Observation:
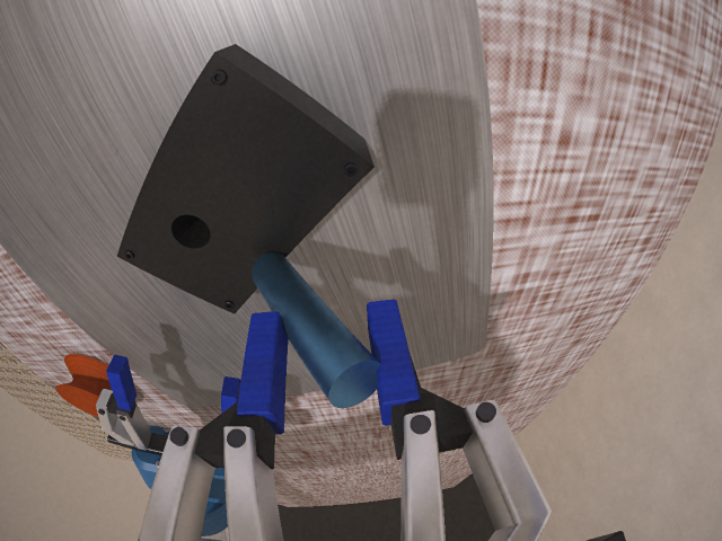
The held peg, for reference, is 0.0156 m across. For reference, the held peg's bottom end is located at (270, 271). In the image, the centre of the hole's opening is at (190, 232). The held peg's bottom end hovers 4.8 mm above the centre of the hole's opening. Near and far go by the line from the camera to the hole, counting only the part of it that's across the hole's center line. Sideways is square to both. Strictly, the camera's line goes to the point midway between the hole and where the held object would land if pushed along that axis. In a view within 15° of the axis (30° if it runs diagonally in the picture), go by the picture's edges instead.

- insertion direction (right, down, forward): [-0.11, -0.69, 0.71]
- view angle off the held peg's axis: 31.3°
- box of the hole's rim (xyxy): [171, 214, 210, 248]
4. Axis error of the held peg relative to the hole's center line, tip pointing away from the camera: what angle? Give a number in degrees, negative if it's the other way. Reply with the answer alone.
23.8
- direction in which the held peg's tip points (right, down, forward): [-0.52, -0.42, 0.74]
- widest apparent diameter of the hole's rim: 41 px
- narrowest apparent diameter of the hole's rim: 32 px
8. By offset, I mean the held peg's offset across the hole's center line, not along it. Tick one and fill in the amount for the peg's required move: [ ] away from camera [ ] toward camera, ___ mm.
Toward camera, 4 mm
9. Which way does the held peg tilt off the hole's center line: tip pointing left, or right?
left
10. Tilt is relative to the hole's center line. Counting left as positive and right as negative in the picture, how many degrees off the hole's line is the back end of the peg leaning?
-16.5°
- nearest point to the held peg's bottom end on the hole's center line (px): (187, 240)
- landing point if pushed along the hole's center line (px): (271, 262)
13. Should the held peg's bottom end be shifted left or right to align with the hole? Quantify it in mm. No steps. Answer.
35 mm left
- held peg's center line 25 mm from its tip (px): (293, 303)
